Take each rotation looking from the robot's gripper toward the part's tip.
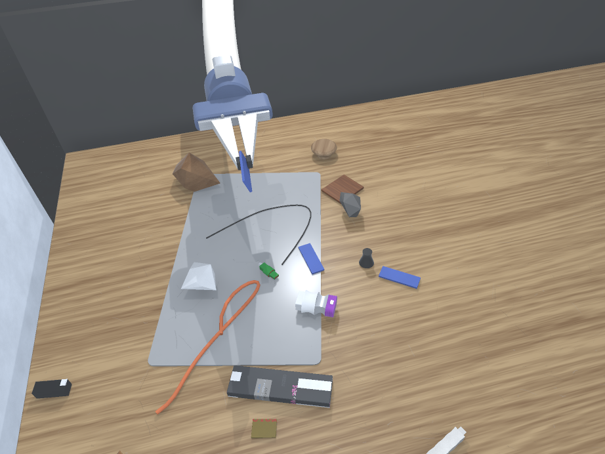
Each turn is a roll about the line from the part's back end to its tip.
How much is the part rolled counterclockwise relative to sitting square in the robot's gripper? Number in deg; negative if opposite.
-19
